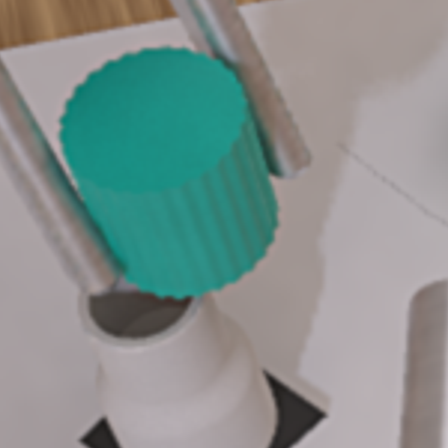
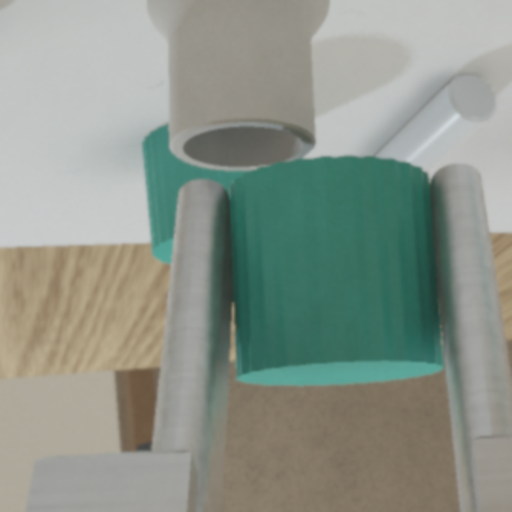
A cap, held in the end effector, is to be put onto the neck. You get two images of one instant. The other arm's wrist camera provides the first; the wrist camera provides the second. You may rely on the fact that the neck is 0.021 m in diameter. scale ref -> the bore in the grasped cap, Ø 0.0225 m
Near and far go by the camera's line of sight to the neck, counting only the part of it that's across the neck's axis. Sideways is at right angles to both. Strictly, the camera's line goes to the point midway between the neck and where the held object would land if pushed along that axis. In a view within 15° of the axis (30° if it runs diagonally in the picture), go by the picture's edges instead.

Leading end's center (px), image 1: [191, 224]
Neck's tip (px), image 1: [141, 295]
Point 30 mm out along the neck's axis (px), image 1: [87, 175]
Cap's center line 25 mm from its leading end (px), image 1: [154, 124]
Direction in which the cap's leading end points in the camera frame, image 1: [0.07, 0.52, 0.85]
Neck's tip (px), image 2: [243, 147]
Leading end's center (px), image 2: [329, 185]
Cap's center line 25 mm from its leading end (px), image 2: [339, 363]
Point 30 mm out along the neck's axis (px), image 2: [249, 355]
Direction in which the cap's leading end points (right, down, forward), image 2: [-0.05, -0.98, 0.22]
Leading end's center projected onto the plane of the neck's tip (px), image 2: [327, 139]
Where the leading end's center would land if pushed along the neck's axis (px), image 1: [202, 251]
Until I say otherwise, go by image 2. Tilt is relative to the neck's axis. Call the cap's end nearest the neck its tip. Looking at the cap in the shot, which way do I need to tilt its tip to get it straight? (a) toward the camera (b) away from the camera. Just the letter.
b
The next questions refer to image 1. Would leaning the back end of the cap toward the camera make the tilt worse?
Yes
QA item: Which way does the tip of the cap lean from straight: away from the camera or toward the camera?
The tip leans 2° away from the camera.
